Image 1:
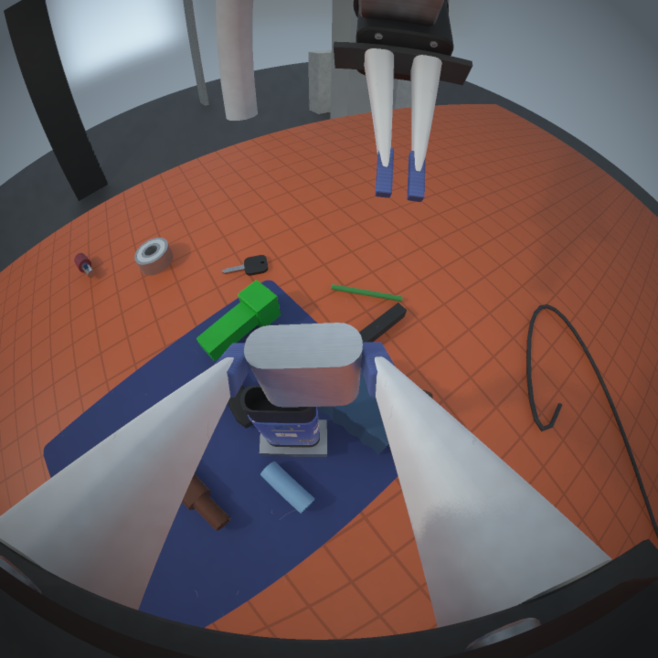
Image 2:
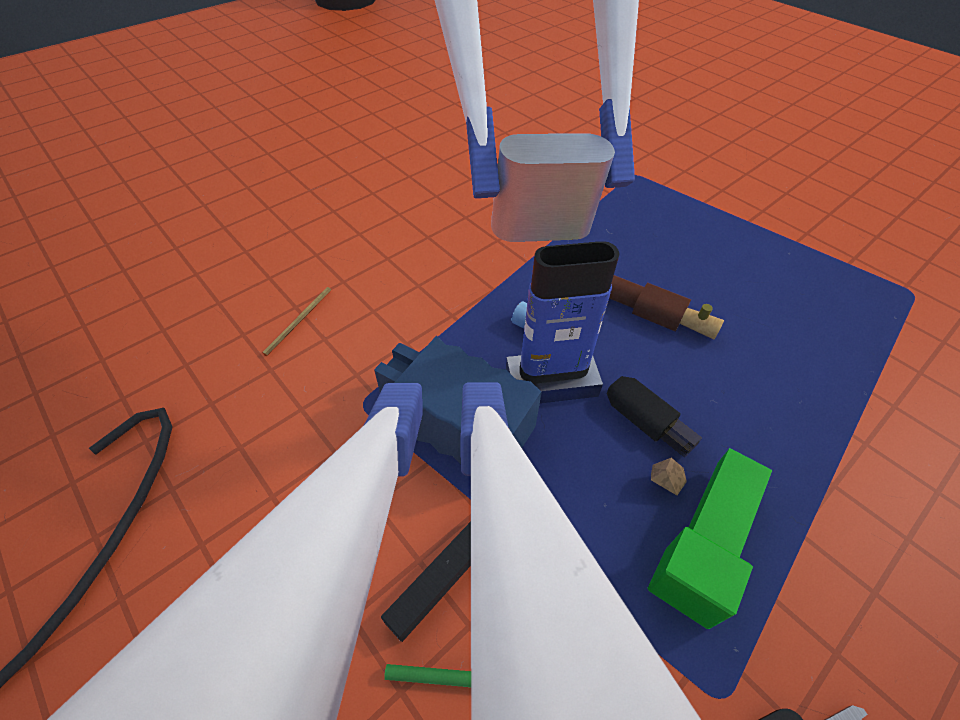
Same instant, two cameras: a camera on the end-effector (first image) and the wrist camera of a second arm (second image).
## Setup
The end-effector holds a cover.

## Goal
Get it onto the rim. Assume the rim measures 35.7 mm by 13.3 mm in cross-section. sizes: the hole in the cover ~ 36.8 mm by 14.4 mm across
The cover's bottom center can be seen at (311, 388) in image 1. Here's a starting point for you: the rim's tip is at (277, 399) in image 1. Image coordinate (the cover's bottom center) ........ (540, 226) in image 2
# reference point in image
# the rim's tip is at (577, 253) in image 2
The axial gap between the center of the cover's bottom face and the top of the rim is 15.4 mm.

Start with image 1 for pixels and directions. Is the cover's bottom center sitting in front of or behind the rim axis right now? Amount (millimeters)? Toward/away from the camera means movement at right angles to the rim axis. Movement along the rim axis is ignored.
in front, 4.9 mm
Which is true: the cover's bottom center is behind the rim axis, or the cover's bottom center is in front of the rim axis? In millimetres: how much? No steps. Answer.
in front, 4.9 mm
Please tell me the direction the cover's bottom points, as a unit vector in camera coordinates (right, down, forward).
[0.05, 0.58, 0.81]
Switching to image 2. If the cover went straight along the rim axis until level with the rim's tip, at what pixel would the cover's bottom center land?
(537, 256)
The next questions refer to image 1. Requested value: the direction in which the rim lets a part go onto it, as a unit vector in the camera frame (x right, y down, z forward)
[-0.01, 0.53, 0.85]
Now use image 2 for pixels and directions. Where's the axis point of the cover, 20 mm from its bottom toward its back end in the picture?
(550, 182)
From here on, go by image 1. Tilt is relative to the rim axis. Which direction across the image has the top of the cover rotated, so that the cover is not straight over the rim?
Left
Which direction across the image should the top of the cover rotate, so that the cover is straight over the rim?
Right
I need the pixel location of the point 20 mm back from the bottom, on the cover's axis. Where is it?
(306, 365)
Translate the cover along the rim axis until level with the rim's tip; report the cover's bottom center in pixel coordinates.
(313, 400)
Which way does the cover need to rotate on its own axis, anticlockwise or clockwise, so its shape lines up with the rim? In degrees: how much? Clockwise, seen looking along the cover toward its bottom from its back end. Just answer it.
0°
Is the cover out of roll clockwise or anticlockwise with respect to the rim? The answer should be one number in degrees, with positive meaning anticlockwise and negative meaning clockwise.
0
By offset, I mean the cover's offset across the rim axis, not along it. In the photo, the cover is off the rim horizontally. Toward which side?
The right side
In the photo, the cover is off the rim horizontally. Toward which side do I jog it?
The left side
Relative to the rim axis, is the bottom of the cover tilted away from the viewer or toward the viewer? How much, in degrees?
toward, 4°
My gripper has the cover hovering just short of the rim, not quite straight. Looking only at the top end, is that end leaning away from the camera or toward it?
Away from the camera.
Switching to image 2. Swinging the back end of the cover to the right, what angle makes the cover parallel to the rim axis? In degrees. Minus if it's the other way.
-4
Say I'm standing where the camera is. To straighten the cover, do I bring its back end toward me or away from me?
Away
